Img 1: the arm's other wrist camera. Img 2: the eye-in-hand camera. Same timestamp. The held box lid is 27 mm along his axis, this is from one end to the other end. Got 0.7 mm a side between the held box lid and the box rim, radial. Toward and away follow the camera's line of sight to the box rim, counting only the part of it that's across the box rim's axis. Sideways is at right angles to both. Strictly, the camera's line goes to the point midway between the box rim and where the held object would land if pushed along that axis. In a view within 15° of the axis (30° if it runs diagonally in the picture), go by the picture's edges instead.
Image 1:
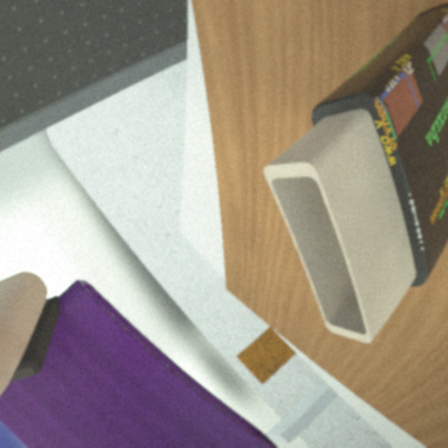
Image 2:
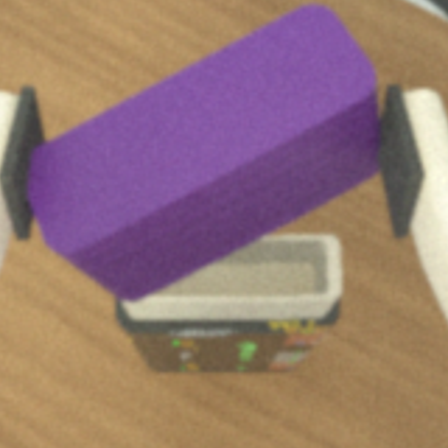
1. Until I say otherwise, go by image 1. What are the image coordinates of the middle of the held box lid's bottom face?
(182, 373)
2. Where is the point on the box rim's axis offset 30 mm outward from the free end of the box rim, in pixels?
(217, 363)
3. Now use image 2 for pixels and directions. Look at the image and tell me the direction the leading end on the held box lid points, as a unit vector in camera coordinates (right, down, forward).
[0.26, 0.50, 0.82]
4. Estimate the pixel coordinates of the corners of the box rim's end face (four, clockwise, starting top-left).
(119, 236), (338, 234), (342, 298), (117, 300)
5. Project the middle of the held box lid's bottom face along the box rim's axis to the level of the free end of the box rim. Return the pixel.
(229, 251)
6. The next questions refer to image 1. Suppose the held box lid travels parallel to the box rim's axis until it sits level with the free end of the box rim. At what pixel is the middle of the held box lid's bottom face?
(311, 261)
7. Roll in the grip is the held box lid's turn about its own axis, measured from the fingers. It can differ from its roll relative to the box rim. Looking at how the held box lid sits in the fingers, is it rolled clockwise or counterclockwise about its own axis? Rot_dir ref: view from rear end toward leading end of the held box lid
counterclockwise
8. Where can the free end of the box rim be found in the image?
(324, 263)
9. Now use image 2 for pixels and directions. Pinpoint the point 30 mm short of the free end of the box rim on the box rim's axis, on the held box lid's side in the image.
(233, 227)
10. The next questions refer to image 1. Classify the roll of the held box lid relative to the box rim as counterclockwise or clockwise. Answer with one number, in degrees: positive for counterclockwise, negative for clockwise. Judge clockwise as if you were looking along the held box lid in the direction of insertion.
25
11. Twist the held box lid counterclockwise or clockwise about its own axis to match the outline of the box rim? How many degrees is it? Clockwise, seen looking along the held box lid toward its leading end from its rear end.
clockwise, 25 deg
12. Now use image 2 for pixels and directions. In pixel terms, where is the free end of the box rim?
(229, 268)
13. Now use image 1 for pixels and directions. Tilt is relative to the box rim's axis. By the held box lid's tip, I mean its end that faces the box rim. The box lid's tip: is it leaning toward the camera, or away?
toward
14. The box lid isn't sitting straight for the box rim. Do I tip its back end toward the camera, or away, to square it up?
Toward
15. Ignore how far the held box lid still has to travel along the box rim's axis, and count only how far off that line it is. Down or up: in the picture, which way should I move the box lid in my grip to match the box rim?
down
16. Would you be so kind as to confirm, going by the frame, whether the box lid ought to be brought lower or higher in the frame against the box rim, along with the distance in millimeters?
Lower, 2 mm
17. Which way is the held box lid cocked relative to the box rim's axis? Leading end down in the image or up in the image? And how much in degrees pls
up, 9 deg
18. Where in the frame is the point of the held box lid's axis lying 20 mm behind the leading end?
(104, 441)
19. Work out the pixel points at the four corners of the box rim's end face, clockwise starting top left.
(260, 166), (312, 161), (372, 345), (327, 330)
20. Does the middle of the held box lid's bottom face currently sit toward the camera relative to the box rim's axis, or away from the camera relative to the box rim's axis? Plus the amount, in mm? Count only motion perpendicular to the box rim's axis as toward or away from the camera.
away, 3 mm
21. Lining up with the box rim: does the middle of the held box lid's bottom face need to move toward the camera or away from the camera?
toward
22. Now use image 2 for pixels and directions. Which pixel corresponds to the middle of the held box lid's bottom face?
(234, 197)
